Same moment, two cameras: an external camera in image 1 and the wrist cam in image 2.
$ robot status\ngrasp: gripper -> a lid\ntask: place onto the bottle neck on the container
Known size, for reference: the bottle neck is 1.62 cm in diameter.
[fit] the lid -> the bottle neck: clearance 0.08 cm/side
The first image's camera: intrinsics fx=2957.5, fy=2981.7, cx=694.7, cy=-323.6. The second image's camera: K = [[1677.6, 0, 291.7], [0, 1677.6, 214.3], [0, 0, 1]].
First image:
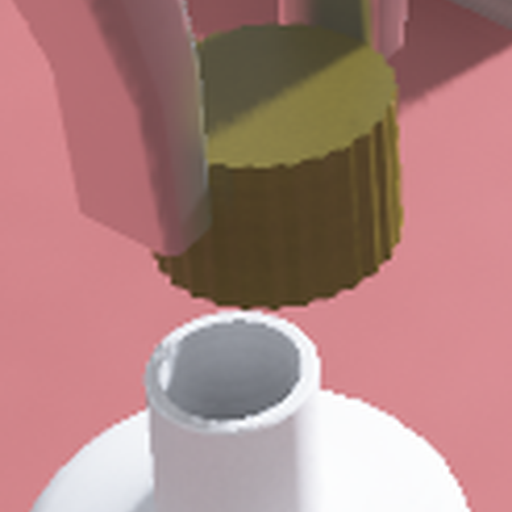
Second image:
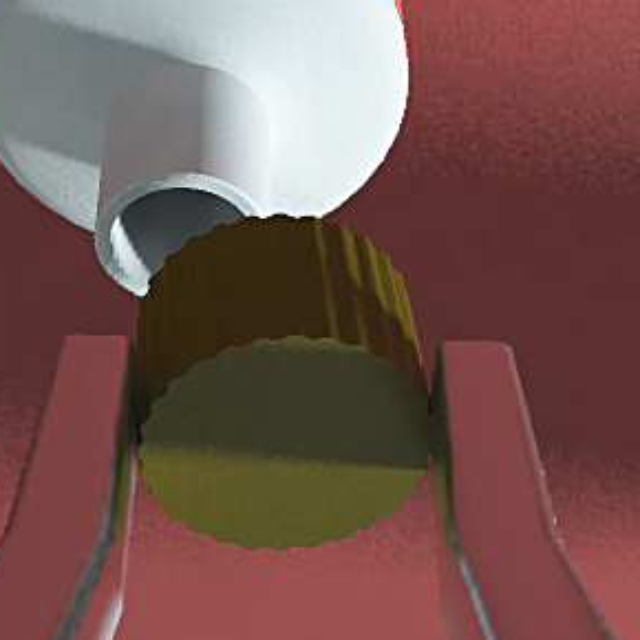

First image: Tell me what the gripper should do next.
Swing the lid's back end 5.0° toward the camera, pivoting on its leading end. Move the lid 0.005 m left and 0.006 m toward the camera. Then guide it straight on.
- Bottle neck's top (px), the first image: (231, 369)
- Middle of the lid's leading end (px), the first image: (277, 230)
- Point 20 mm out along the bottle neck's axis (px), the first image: (220, 204)
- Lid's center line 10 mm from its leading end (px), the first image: (270, 141)
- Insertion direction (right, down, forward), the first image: [-0.03, 0.86, 0.51]
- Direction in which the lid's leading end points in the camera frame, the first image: [0.00, 0.90, 0.44]
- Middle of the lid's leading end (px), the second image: (273, 322)
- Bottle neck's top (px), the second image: (182, 243)
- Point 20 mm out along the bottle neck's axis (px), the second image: (175, 404)
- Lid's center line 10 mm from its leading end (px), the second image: (282, 401)
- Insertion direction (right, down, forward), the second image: [-0.02, -0.65, 0.76]
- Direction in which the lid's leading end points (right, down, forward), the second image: [-0.08, -0.60, 0.80]
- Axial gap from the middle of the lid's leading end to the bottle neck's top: 0.011 m
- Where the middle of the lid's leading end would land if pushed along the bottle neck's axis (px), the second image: (272, 240)
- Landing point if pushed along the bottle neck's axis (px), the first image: (282, 316)
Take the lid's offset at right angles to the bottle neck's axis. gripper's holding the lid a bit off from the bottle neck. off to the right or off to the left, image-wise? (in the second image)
to the right
